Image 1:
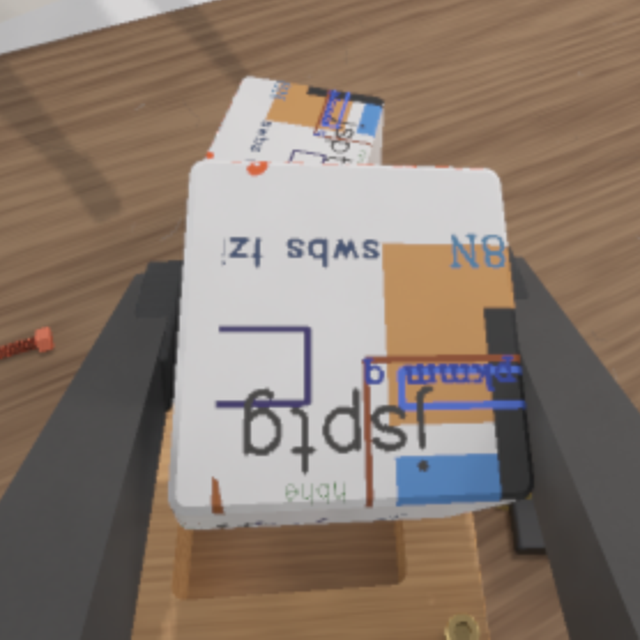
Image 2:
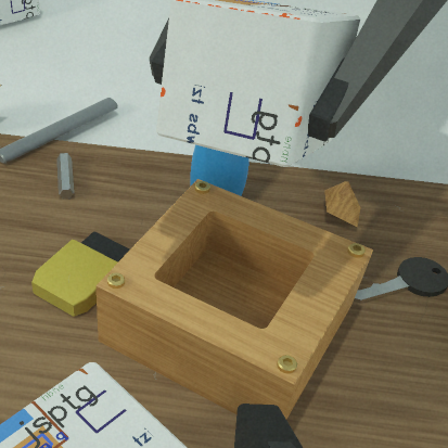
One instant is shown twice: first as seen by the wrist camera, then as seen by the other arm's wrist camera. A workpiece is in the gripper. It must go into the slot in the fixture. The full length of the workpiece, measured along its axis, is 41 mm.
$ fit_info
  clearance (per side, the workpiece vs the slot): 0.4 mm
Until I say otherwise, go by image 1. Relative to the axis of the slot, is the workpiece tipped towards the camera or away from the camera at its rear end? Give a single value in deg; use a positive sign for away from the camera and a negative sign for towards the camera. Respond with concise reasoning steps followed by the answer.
Bottom at [320, 376]
30 mm back along its center line: [343, 337]
If it were straight, that would be at [319, 274]
The difference has a component of 57.3 px towards the camera
At about 5.61 px/mm, that's 57.3 / 5.61 = 10.2 mm
Its rear end leans asin(10.2 / 30) = 20° that way, so its bottom points away from the camera
Final answer: -20
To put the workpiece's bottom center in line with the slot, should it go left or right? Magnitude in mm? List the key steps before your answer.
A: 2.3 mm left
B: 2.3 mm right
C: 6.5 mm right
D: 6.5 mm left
Bottom at [320, 376], slot at [291, 475]
Gap along the axis ≈ 51.7 mm
Pushed straight in, it lands at [322, 502]
Its miss has a component of 29.7 px right
Scale that way ≈ 4.6 px/mm
Offset = 29.7 / 4.6 = 6.5 mm
Final answer: D
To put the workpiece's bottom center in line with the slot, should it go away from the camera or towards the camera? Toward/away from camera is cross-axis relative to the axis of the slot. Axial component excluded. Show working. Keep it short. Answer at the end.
Image 1: bottom at [320, 376], slot at [291, 475]
Image 2: bottom at [246, 138], slot at [235, 265]
Let g be the gap along the axis, d the offset away from image 1's camera, and s the offset to the right in image 1
s ≈ 6.5 mm
In image 1 it looks 15.3 mm out along the axis: 0.42 g + 0.91 d - 0.03 s = 15.3
In image 2 it looks 42.7 mm out along the axis: 0.71 g - 0.67 d + 0.21 s = 42.7
Solving: g = 51.7 mm, d = -6.9 mm
Final answer: Away
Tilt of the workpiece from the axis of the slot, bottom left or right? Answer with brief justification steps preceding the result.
Bottom at [320, 376]
30 mm back along its center line: [343, 337]
If it were straight, that would be at [319, 274]
The difference has a component of 20.4 px right
At about 6.63 px/mm, that's 20.4 / 6.63 = 3.1 mm
Its rear end leans asin(3.1 / 30) = 6° that way, so its bottom points left
Final answer: Left
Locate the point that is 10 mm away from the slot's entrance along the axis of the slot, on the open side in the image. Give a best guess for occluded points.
[290, 453]
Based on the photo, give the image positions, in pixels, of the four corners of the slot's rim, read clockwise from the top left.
[192, 382], [390, 372], [408, 584], [170, 601]
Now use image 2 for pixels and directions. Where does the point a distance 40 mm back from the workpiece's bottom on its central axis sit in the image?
[269, 11]
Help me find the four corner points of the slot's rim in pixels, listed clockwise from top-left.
[211, 209], [316, 253], [264, 331], [151, 277]
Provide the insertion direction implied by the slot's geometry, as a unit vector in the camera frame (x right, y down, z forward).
[-0.03, 0.66, 0.75]
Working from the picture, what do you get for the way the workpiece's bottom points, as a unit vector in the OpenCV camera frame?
[-0.11, 0.88, 0.47]
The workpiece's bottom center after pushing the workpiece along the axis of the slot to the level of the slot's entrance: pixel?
[228, 248]
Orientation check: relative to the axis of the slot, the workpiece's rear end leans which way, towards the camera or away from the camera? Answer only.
Away
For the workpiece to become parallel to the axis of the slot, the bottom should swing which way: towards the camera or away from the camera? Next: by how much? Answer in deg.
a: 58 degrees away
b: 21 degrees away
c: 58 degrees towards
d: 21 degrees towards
b
